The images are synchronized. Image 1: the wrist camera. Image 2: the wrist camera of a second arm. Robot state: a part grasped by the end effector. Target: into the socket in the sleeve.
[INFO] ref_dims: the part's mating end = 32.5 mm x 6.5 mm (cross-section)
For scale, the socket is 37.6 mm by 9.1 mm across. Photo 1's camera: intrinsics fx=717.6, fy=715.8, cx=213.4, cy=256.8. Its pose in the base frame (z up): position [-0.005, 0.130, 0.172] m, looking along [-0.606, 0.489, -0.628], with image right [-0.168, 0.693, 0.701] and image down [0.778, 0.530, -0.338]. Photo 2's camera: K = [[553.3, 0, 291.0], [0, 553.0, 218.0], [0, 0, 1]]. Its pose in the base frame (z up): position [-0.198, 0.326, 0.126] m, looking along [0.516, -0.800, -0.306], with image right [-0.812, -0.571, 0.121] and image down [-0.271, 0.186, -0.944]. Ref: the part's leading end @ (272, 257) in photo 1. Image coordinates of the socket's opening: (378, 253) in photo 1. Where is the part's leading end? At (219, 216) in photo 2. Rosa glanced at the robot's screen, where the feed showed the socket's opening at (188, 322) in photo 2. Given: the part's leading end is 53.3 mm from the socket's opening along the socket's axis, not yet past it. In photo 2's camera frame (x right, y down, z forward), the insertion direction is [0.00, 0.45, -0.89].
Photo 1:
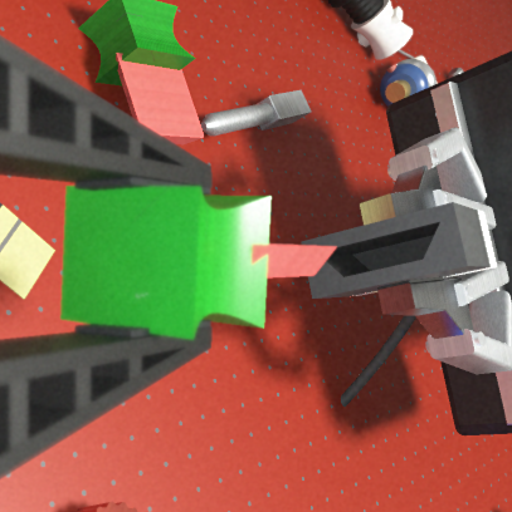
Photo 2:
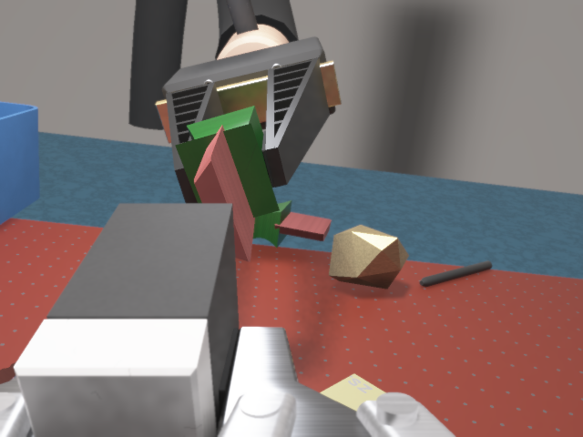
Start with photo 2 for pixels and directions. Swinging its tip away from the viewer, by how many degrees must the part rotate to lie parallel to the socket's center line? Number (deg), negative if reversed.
2
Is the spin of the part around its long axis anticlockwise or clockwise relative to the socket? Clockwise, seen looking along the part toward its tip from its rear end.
clockwise
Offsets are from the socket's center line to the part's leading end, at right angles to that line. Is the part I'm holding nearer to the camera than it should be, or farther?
It's farther than it should be.
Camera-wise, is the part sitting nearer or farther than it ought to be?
farther
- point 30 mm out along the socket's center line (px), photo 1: (337, 249)
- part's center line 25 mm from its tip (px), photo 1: (210, 257)
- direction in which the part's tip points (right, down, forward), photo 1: [0.57, 0.00, 0.82]
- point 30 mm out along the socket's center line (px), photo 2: (210, 239)
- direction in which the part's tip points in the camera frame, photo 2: [0.01, 0.42, -0.91]
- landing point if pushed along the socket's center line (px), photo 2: (185, 348)
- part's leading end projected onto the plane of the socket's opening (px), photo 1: (360, 261)
